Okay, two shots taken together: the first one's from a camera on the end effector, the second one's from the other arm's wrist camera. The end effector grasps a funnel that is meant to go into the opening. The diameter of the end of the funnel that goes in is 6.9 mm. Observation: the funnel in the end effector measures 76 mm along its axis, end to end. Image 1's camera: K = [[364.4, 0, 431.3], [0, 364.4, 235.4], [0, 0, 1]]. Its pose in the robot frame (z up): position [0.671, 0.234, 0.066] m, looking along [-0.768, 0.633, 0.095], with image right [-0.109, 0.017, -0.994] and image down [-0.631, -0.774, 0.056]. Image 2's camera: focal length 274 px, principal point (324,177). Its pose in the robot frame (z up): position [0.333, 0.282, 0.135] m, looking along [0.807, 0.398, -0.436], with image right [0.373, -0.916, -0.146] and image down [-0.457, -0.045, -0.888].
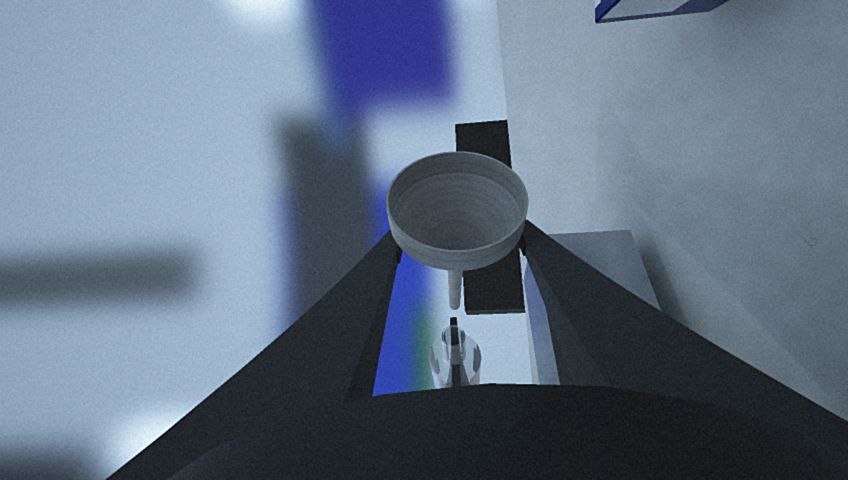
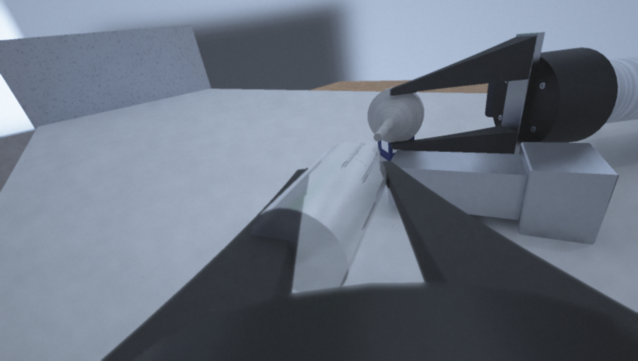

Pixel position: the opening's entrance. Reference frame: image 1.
(453,335)

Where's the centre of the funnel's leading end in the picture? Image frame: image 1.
(454,304)

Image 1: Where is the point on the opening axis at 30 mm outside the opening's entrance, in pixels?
(451,310)

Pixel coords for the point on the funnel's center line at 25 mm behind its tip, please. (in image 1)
(455,277)

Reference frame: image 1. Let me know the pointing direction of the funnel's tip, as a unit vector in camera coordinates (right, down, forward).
[0.04, 0.63, 0.77]

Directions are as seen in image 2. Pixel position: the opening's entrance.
(368,152)

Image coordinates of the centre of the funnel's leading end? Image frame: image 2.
(377,137)

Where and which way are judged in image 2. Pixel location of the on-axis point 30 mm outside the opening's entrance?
(379,136)

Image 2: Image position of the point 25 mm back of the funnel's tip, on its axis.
(385,128)

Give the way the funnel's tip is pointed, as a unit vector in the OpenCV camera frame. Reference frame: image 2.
[-0.38, 0.40, -0.84]

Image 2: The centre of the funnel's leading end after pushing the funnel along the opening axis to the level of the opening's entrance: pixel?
(365,155)

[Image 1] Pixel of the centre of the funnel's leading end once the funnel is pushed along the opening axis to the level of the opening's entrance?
(456,332)

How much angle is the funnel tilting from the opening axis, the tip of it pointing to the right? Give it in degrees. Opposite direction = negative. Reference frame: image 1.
-2

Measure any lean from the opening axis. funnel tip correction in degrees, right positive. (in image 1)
2

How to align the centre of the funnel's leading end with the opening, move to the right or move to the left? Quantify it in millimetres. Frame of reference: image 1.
1.9 mm left

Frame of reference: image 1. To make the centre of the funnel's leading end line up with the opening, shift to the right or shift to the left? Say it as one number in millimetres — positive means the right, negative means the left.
-1.9

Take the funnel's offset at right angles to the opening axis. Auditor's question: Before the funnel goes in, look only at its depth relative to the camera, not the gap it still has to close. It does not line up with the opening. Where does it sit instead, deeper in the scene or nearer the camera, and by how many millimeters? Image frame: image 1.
Deeper in the scene, 1.8 mm

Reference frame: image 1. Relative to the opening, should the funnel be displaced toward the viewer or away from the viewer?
Toward the viewer
